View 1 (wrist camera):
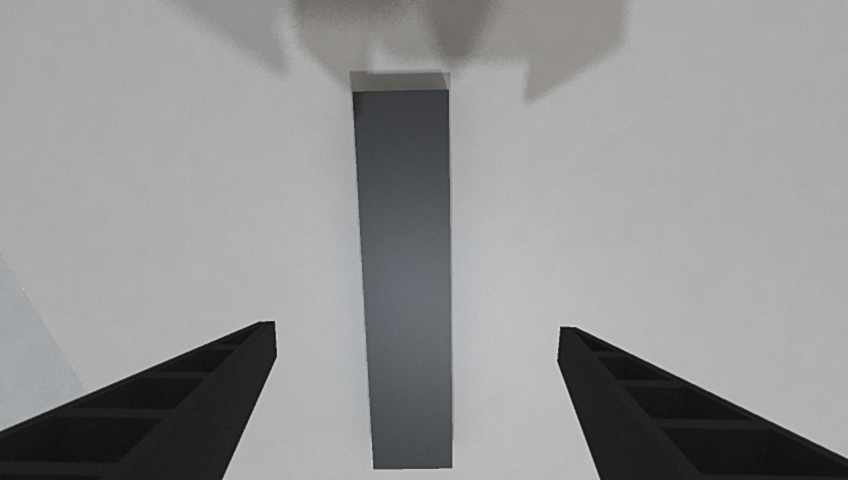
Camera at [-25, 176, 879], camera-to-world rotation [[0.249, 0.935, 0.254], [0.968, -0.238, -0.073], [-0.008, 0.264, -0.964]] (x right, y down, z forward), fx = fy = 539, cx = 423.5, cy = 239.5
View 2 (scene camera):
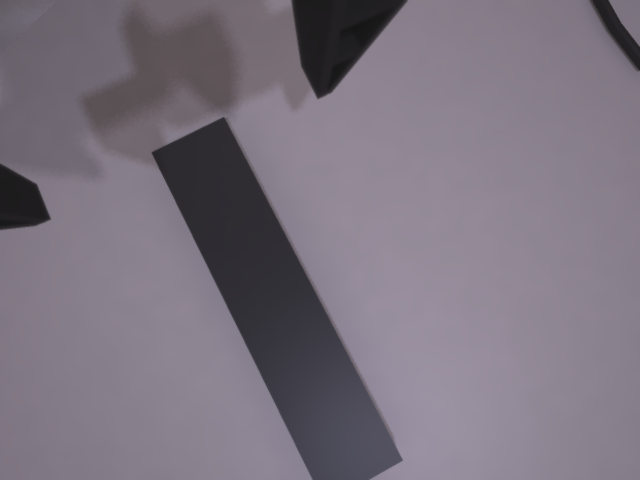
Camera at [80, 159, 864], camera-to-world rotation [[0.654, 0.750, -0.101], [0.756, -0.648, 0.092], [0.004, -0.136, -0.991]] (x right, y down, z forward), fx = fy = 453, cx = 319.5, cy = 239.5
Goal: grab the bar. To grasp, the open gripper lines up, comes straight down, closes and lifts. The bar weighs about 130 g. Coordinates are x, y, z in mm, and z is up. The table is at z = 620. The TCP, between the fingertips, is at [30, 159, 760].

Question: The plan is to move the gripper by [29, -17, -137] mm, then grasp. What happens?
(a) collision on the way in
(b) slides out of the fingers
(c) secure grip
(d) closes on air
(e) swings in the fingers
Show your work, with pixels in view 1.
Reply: Open fingertips: [336, 277] and [471, 280]
Their height above the table: 3 mm
Way in: clear.
The fingers overlap it by 15 mm from their tips.
Width at the pads: 41 mm
Once gripped, the pads press on it head-on.
Weight: about 130 g
Center of mass: [408, 291], 4 mm horizontally from the middle of where it's gripped
The pads can hold that.
Answer: c

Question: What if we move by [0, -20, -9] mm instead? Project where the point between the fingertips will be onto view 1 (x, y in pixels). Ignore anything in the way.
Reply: [345, 342]

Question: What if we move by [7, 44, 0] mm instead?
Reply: [604, 326]
